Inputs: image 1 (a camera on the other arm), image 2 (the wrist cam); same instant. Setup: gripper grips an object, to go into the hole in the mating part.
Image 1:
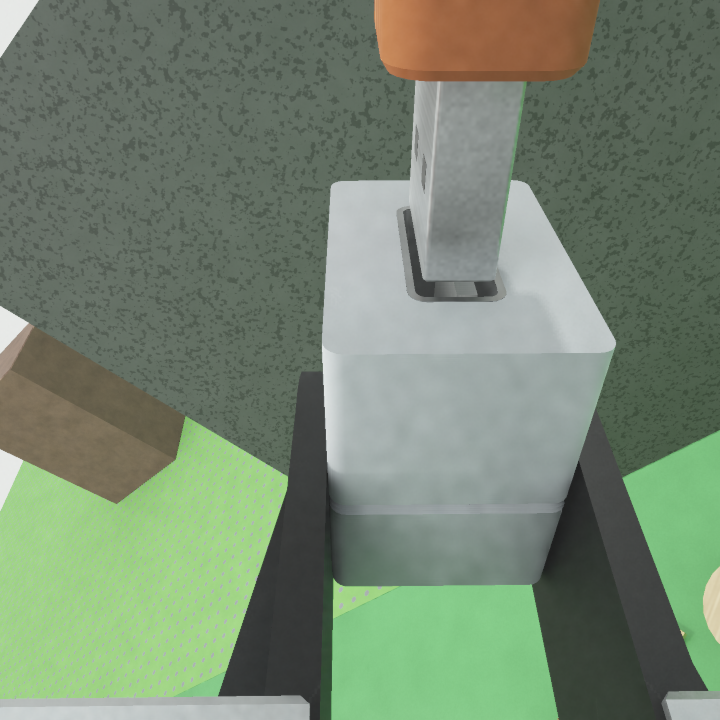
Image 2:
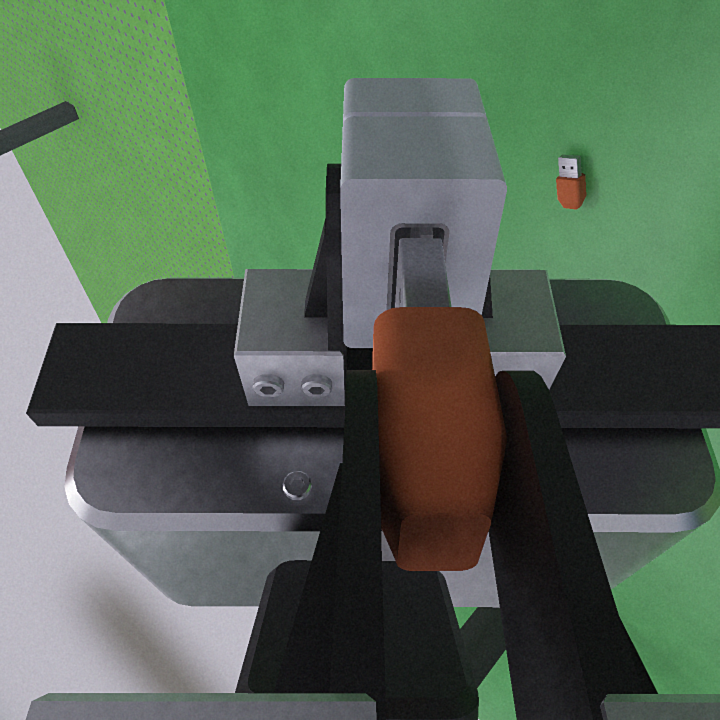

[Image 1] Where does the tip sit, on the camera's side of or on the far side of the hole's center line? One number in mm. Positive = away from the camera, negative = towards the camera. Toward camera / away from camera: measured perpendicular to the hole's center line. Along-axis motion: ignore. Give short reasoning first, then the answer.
Image 1: tip at (447, 238), hole at (445, 248)
Image 2: tip at (416, 280), hole at (415, 274)
Let g be the gap along the axis, d the offset away from image 1's camera, and s the offset to the right in image 1
s ≈ 0.0 mm
In image 1 it looks 0.7 mm out along the axis: 0.88 g + 0.47 d = 0.7
In image 2 it looks 0.7 mm out along the axis: 0.64 g - 0.73 d + 0.23 s = 0.7
Solving: g = 0.9 mm, d = -0.2 mm
Answer: -0.2

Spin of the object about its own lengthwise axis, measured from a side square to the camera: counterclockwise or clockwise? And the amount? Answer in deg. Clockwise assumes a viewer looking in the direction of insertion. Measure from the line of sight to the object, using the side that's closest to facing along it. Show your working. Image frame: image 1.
Across its tip, its midline runs from (414, 238) to (479, 238)
Square to the camera, that would run from (414, 236) to (480, 240)
So it's rolled about 10° counterclockwise
Answer: Counterclockwise, 10 degrees
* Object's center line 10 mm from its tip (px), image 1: (462, 85)
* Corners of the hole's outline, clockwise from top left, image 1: (402, 209), (469, 209), (500, 297), (415, 297)
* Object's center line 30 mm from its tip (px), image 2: (439, 526)
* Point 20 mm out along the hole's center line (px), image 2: (429, 415)
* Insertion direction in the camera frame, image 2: [0.00, -0.74, 0.67]
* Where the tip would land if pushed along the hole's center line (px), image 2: (416, 275)
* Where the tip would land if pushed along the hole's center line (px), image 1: (446, 249)
